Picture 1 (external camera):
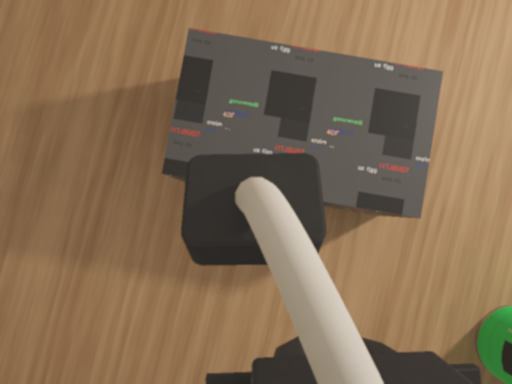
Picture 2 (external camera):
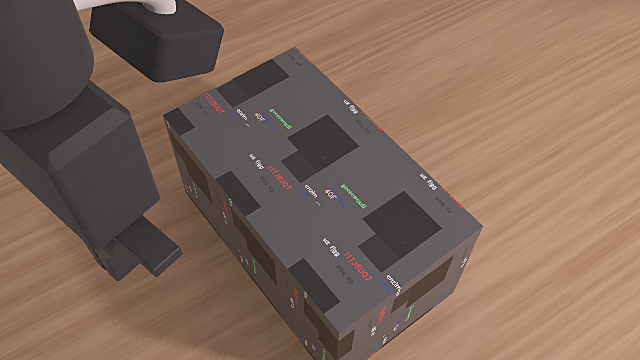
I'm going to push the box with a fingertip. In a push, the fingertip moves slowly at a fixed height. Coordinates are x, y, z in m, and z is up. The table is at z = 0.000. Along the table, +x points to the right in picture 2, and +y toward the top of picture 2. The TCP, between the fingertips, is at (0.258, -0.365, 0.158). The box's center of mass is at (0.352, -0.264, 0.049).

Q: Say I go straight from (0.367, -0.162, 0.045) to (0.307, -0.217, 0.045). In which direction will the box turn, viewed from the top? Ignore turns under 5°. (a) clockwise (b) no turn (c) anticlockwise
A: c
